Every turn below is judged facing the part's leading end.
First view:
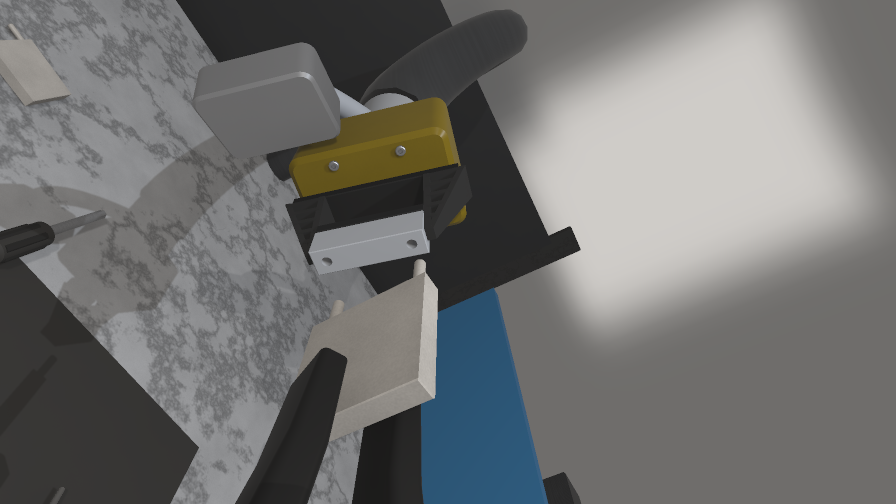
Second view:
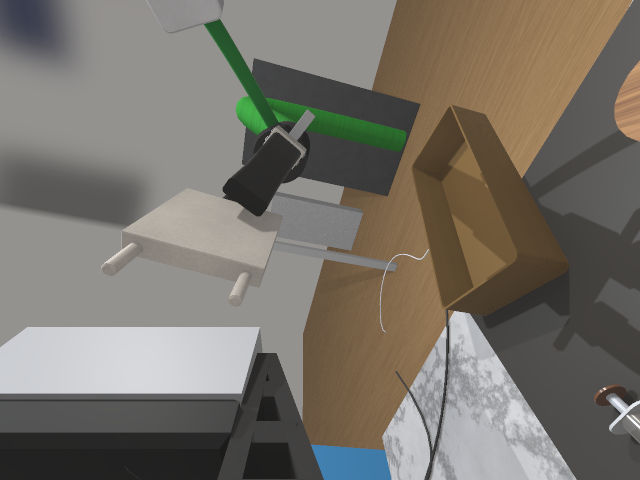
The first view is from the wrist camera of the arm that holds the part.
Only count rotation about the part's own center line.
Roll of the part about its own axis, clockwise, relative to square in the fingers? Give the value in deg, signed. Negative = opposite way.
-23
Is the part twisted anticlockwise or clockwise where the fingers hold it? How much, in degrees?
anticlockwise, 23°
